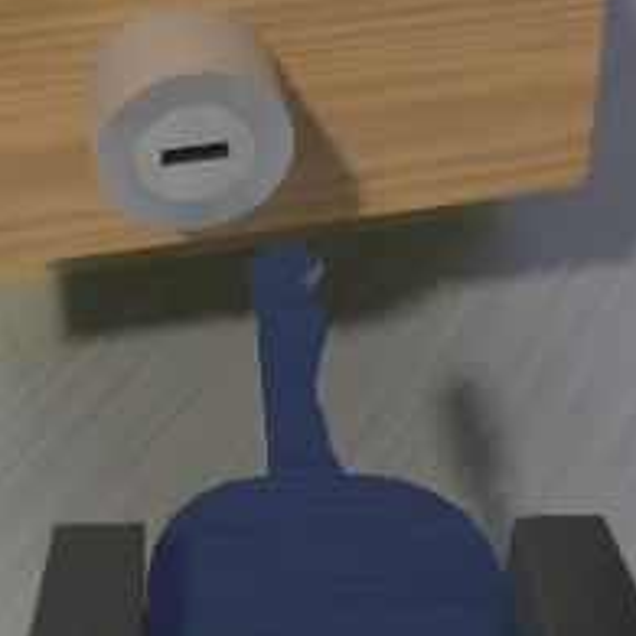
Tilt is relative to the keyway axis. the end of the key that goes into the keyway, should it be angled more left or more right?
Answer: left
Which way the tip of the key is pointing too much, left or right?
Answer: It points too much to the right.
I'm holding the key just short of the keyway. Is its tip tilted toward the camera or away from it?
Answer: Away from the camera.
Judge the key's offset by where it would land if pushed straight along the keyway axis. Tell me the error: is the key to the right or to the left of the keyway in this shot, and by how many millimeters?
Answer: To the right, 7 millimeters
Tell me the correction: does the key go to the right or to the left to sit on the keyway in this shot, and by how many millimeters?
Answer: To the left, 7 millimeters
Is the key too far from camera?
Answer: No
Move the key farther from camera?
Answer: Yes
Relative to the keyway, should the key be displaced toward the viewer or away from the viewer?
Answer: Away from the viewer
